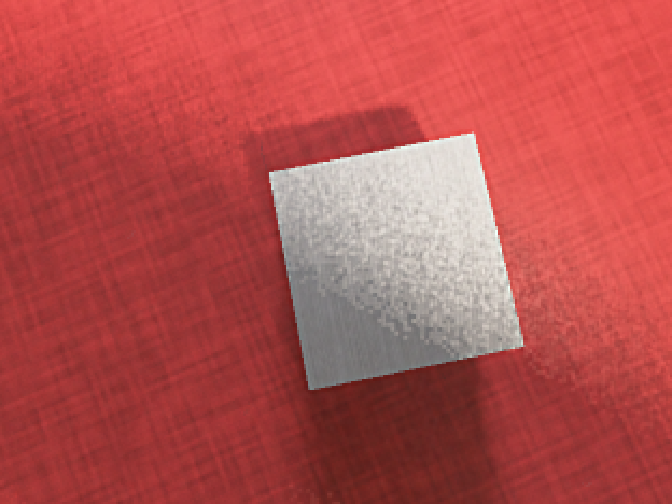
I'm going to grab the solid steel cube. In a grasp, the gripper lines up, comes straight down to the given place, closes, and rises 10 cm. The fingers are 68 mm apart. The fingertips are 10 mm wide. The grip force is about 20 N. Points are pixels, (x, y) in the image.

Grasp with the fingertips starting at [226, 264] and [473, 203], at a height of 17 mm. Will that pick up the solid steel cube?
Yes.
